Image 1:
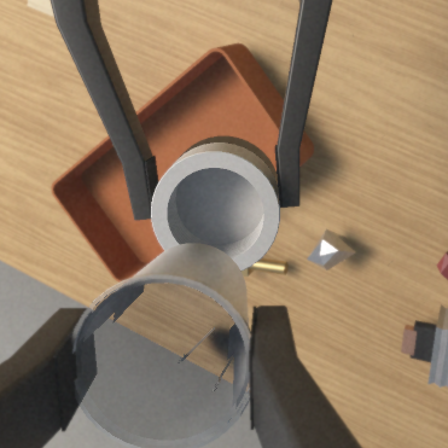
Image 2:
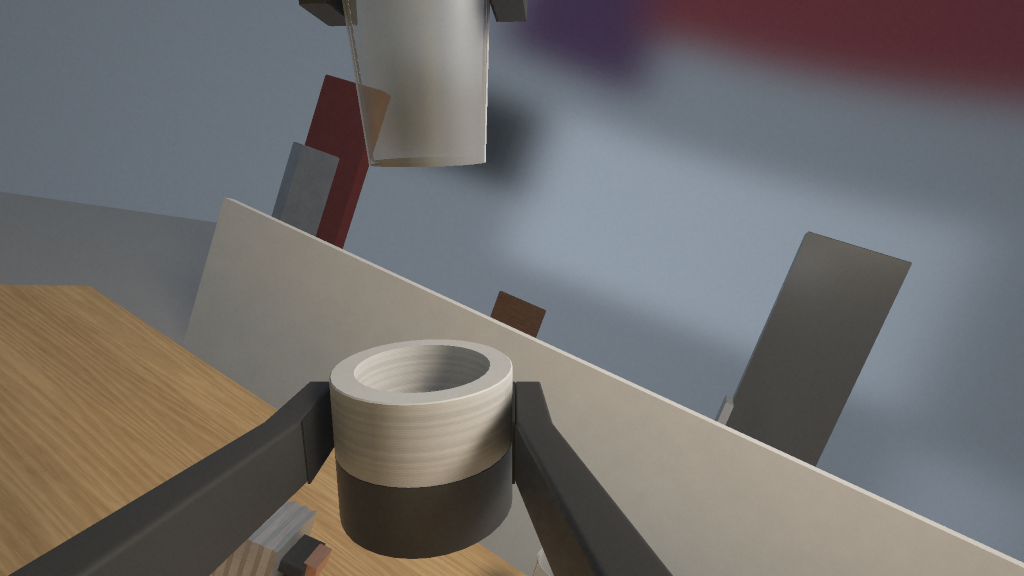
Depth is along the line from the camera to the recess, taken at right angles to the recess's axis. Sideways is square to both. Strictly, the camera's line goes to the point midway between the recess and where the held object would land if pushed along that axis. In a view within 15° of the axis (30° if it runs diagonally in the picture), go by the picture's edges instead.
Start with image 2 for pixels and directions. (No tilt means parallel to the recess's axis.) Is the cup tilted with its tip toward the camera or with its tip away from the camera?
It's tilted 5.8° with its tip away from the camera.

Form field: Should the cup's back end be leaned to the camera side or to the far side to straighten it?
The back end should be leaned 5.8° to the far side.

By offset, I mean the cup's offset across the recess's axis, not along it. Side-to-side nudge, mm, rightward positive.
-4 mm

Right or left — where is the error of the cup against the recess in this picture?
Right

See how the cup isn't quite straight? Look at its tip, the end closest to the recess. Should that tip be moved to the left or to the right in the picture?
Left

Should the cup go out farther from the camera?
No
